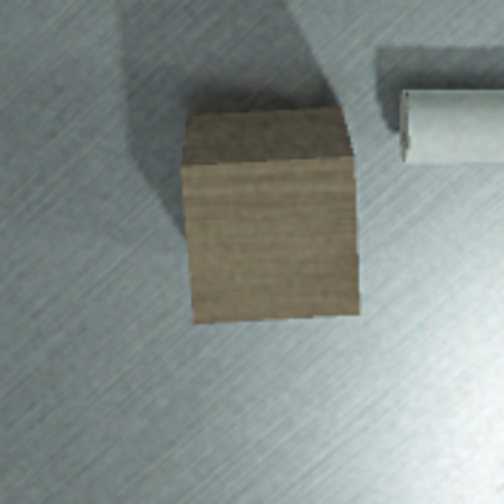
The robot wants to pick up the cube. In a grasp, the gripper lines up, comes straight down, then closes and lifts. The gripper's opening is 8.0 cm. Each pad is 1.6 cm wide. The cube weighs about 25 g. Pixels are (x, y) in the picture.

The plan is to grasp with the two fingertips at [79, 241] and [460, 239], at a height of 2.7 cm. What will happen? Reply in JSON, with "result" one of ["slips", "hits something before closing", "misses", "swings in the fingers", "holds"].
{"result": "holds"}
